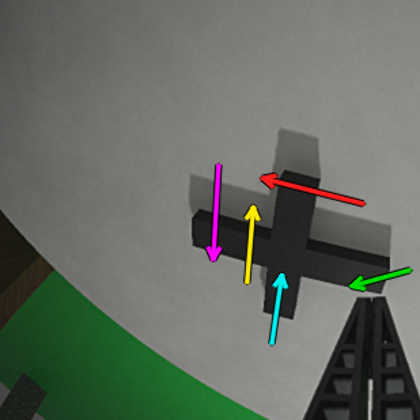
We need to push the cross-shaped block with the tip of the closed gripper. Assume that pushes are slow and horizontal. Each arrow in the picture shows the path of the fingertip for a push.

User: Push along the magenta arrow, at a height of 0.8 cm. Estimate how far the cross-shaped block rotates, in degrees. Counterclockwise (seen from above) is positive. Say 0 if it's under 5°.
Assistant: 30
